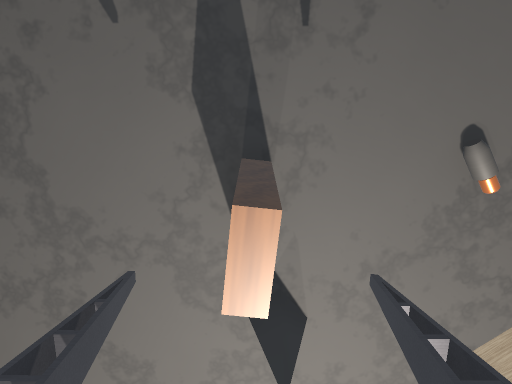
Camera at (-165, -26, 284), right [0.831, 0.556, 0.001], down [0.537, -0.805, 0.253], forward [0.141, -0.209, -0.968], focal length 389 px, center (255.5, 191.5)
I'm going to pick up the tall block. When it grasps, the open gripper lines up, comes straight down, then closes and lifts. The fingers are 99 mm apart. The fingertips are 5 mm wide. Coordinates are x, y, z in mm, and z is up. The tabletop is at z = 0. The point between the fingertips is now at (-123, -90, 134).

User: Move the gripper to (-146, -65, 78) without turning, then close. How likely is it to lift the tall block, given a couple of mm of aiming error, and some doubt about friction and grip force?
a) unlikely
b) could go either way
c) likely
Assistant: b

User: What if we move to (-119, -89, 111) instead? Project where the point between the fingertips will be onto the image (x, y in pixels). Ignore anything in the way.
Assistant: (262, 257)

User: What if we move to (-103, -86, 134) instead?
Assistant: (297, 294)
